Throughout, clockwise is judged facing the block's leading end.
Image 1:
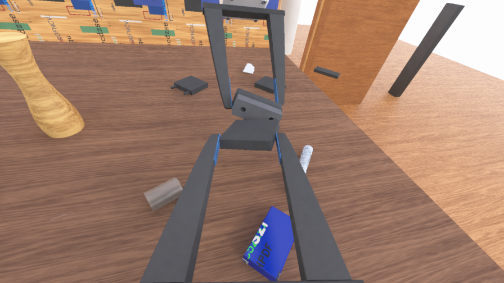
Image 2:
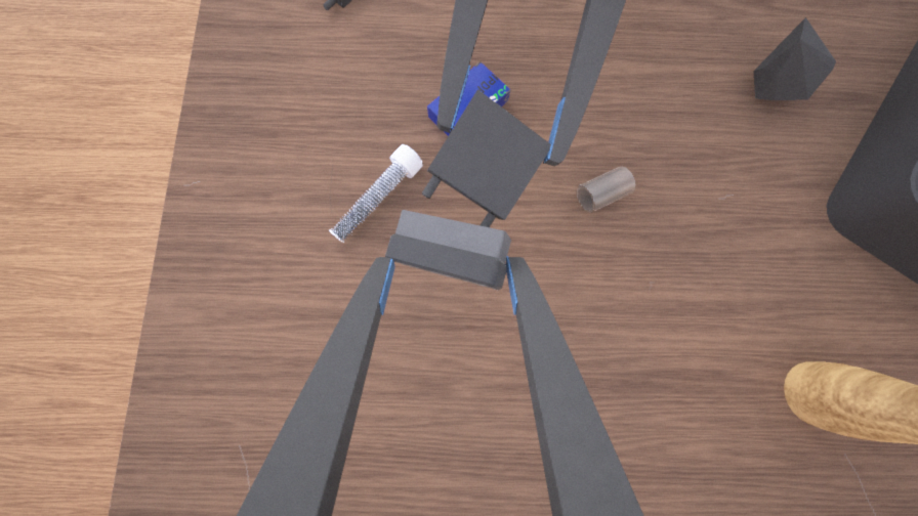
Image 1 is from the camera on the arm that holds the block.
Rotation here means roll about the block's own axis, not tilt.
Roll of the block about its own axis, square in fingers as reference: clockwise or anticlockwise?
clockwise
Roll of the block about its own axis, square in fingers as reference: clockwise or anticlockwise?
clockwise
